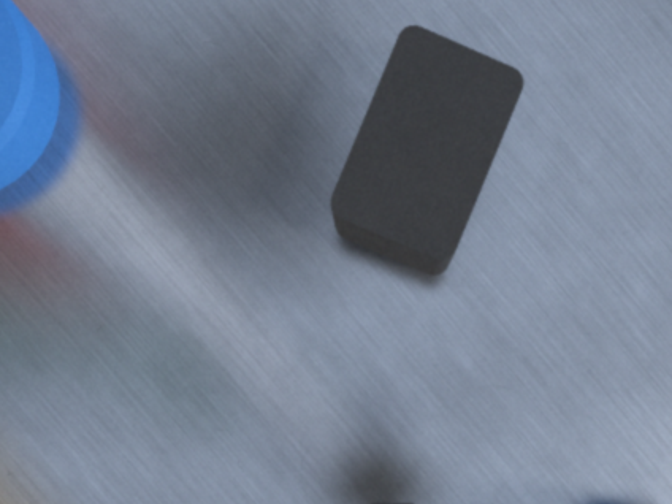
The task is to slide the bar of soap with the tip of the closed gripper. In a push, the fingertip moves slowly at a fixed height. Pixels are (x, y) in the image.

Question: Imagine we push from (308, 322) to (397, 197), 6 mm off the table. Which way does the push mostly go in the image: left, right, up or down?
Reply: up

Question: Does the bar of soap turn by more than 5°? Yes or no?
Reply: No
